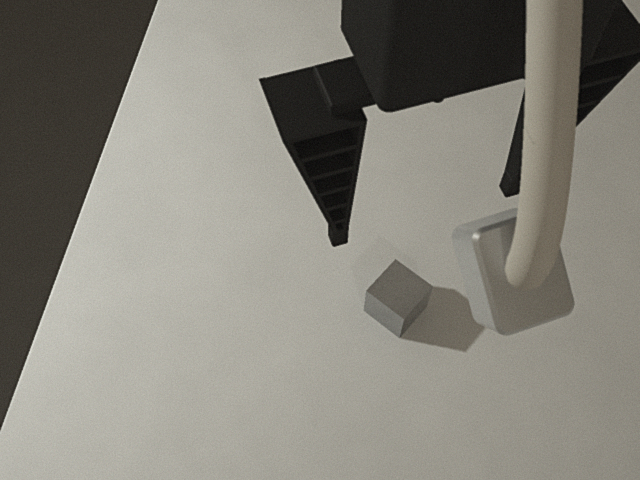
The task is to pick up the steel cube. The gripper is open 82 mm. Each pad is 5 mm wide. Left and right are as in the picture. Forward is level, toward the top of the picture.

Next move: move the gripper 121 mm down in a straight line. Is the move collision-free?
No.
